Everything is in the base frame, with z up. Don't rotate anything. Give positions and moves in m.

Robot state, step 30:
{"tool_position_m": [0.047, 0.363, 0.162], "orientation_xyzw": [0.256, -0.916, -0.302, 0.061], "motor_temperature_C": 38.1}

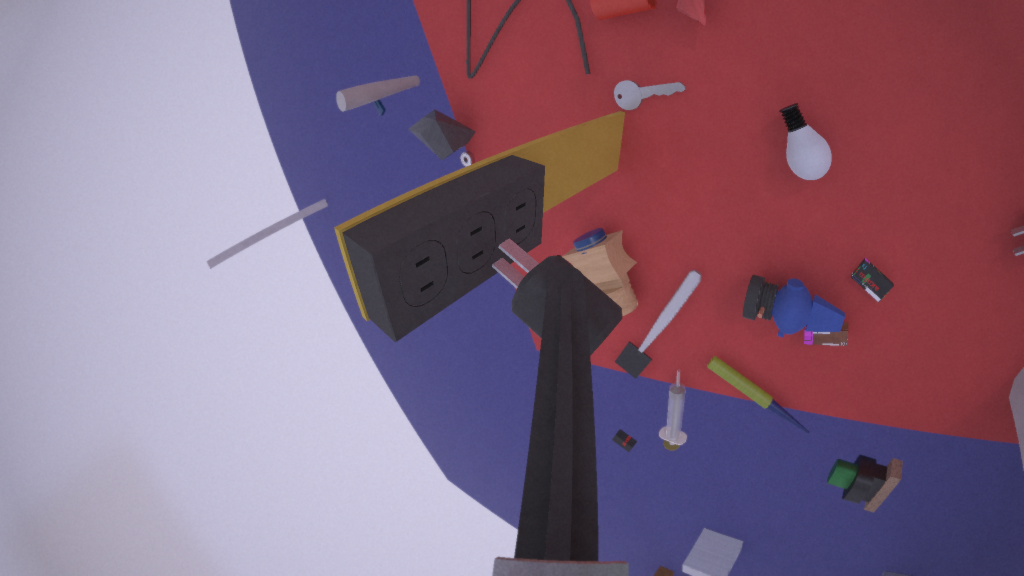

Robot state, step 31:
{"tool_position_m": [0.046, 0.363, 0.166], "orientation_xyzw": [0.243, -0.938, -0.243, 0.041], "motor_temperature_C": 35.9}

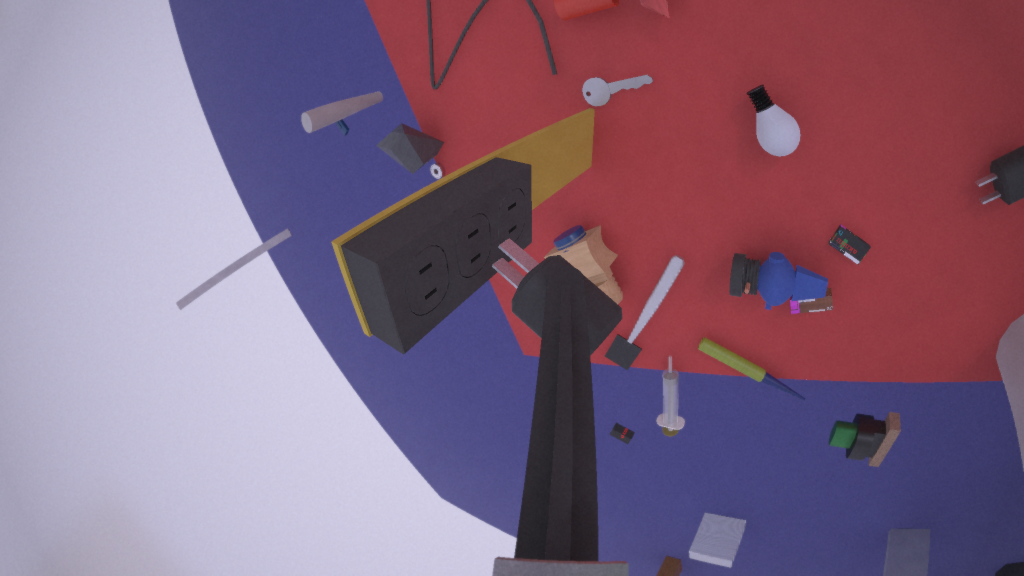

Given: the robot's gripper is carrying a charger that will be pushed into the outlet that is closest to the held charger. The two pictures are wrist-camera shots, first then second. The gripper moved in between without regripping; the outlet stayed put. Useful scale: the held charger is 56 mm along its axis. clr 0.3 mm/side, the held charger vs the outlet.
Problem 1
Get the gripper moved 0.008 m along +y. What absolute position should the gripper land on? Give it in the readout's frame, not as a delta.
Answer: [0.046, 0.371, 0.166]
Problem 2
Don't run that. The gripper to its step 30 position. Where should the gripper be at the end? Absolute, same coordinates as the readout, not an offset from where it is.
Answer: [0.047, 0.363, 0.162]
